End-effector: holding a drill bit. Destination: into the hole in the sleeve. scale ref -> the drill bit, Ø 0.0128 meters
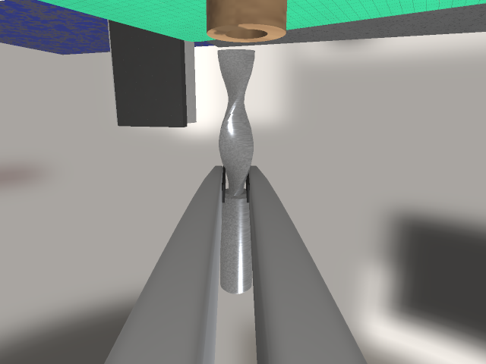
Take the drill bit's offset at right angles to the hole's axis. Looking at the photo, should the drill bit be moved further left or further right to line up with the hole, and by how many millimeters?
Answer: Further right, 3.4 mm

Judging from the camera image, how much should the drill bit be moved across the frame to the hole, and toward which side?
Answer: 3.4 mm toward the right
